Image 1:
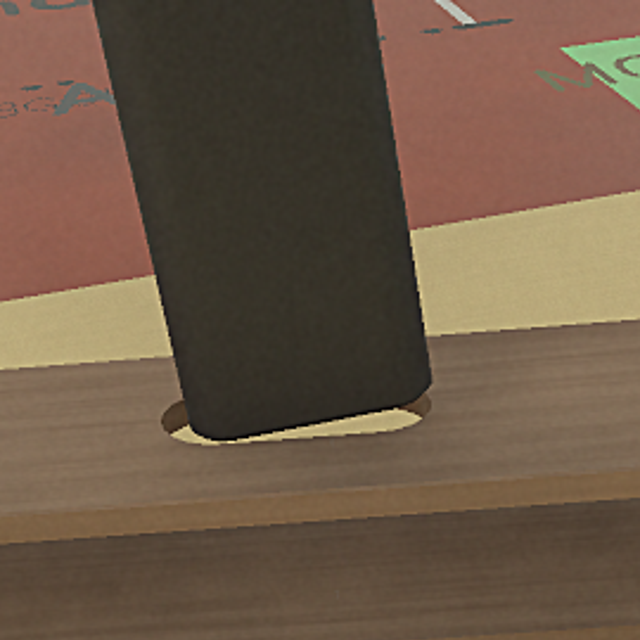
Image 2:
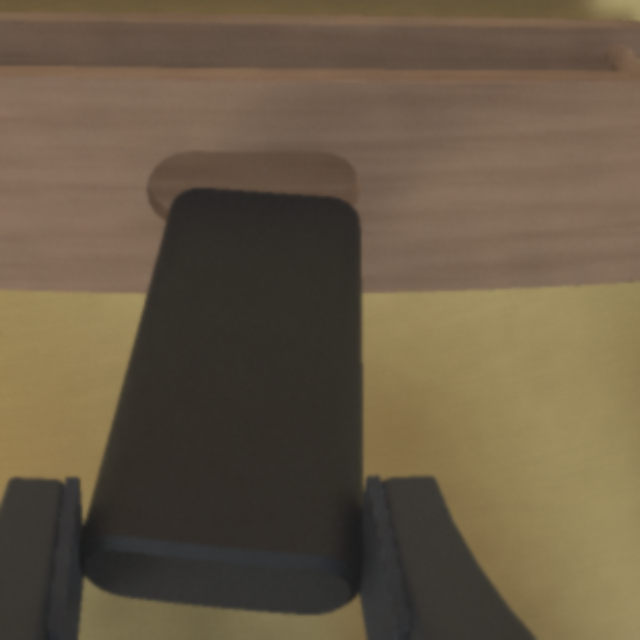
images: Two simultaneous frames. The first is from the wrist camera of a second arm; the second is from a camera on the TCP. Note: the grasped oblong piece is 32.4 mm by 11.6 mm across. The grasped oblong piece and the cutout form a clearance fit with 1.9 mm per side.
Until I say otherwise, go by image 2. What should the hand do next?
Tilt the grasped oblong piece's tail end 8° right, pivoting on its tip. Move the grasped oblong piece 1.3 mm left and 4.1 mm to the near side. Then slide it straight in.
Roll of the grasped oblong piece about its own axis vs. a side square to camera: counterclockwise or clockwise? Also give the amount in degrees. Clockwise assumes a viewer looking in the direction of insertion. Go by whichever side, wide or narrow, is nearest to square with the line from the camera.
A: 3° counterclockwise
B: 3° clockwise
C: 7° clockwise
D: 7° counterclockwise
A
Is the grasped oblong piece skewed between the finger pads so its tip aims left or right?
Right
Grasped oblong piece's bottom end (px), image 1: (311, 408)
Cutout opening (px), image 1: (295, 411)
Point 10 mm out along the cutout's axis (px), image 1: (292, 343)
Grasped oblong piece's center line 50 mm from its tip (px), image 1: (240, 43)
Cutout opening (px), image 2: (254, 191)
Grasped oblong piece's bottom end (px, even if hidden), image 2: (265, 217)
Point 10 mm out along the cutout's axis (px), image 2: (257, 224)
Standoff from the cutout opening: 2.1 mm
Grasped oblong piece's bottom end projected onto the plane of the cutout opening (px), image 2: (264, 210)
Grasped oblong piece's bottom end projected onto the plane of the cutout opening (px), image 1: (311, 423)
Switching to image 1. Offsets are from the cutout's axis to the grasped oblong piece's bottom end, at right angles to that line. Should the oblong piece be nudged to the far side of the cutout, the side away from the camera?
Yes
